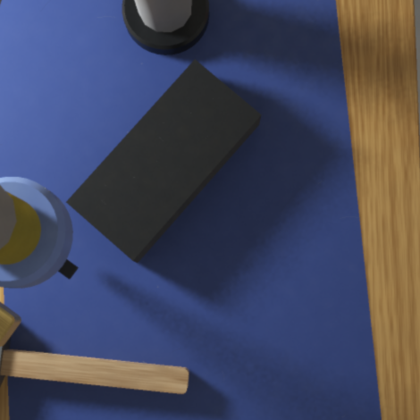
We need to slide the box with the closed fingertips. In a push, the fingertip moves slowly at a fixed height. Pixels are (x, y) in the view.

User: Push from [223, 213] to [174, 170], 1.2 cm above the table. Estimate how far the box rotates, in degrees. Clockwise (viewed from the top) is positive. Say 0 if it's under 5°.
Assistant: 0
